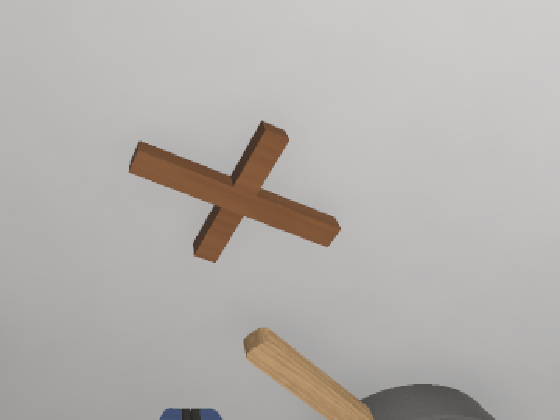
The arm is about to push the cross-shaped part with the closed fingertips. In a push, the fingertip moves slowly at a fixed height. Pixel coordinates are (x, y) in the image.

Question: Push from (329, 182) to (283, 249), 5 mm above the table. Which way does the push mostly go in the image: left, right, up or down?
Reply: down

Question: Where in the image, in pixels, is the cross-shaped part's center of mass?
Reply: (237, 195)

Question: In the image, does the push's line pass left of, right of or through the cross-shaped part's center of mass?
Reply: Right of it

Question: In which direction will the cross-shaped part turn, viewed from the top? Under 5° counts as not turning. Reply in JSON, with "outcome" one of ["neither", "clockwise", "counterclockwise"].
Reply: {"outcome": "clockwise"}
